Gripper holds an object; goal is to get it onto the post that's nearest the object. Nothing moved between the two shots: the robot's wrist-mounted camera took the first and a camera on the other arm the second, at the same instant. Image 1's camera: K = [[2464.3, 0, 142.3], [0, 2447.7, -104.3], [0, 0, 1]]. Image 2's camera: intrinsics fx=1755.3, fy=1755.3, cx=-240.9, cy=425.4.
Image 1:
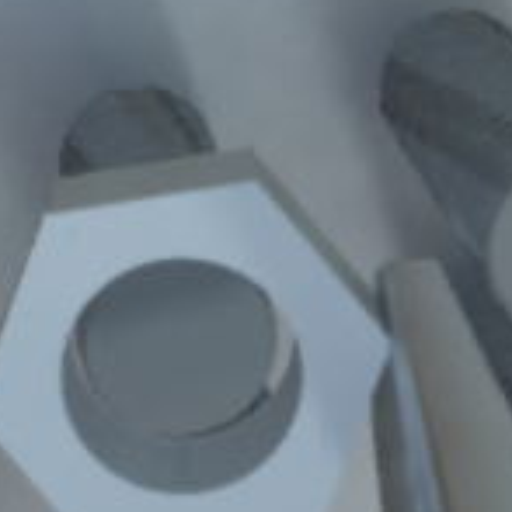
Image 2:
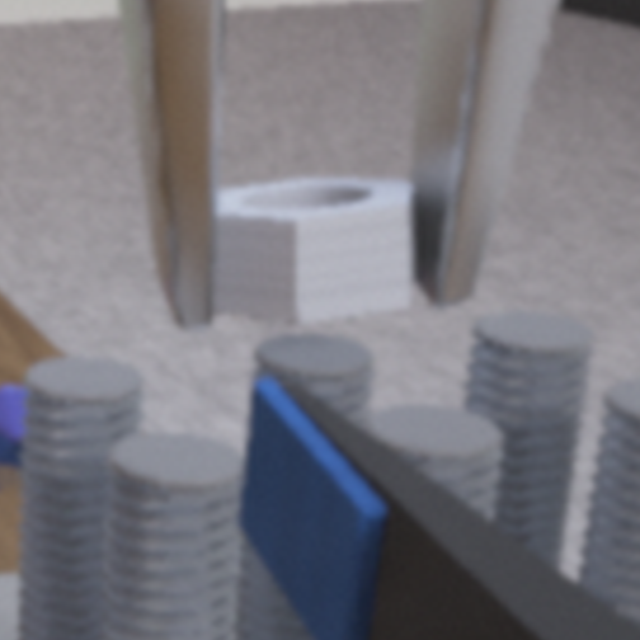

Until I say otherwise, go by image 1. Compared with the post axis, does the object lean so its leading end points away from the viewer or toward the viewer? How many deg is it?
6.2° away
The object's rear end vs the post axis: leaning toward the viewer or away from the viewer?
Toward
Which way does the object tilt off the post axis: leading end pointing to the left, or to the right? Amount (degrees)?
3.4° right
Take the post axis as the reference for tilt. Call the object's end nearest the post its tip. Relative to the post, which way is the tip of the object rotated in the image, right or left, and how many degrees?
Right, 3.4 degrees
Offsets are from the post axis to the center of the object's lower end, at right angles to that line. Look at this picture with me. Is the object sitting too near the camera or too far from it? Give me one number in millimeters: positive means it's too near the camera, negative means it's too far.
+3.5 mm
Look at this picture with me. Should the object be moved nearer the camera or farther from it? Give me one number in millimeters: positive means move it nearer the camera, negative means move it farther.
-3.5 mm
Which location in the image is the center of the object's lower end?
[181, 327]
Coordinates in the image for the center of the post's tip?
[179, 344]
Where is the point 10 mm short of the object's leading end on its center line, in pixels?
[181, 363]
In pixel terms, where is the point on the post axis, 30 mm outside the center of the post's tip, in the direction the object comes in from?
[214, 502]
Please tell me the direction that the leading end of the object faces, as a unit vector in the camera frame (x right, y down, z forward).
[0.02, -0.08, 1.00]
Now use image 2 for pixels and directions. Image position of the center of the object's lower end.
[309, 298]
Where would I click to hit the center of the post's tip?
[314, 350]
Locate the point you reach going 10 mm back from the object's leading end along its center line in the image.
[307, 224]
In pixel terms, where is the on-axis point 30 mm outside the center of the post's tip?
[334, 126]
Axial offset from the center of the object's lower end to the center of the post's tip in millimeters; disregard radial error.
6.2 mm
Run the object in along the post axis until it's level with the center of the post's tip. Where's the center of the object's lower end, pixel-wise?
[305, 342]
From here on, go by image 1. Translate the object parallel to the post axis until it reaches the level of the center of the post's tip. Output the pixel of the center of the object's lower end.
[175, 300]
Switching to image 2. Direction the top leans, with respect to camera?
Away from the camera.
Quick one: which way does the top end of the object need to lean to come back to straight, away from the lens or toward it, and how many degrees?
Toward the lens, 3.8°
